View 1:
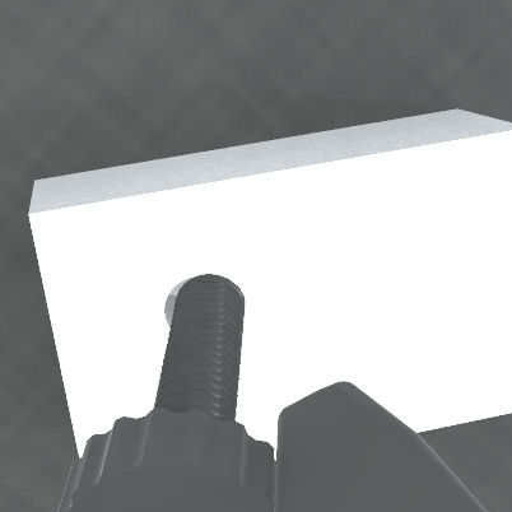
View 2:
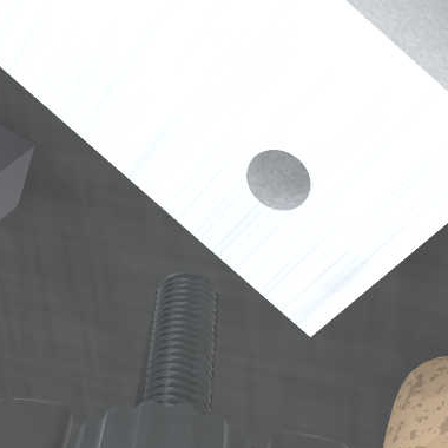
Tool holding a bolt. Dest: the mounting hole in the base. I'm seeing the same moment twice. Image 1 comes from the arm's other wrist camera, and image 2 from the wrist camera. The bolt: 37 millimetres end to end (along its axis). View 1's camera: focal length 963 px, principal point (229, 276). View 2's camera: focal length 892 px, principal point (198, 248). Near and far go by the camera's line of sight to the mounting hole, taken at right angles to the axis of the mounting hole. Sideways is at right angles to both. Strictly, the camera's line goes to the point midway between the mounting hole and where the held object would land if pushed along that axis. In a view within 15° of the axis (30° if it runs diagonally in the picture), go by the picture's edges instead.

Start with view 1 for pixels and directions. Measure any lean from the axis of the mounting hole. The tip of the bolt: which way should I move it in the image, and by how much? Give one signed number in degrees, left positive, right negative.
17°
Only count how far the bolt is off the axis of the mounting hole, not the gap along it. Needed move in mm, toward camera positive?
-7.4 mm
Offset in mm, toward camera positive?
7.4 mm
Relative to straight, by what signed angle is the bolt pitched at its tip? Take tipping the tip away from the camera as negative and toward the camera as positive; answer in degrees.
+9°
